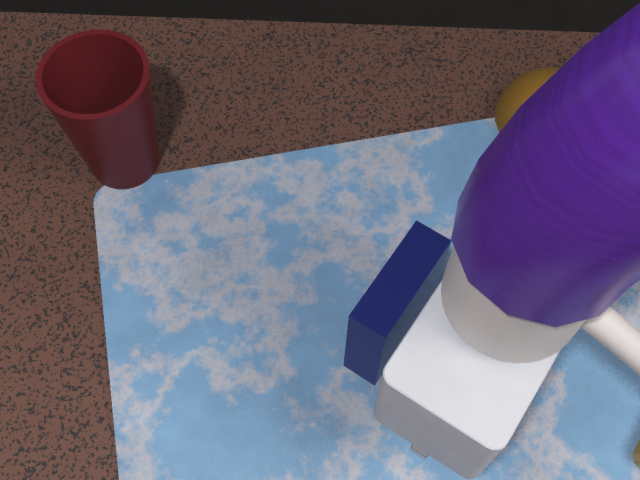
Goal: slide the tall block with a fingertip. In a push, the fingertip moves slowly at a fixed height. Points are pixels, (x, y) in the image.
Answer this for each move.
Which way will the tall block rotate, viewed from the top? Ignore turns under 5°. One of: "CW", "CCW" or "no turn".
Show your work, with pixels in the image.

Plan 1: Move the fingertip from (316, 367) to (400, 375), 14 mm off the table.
Center of mass: (394, 306)
Looking along the push, its line passes 32 mm right of the center of mass.
Pushing on the right turns it counterclockwise.
Answer: CCW
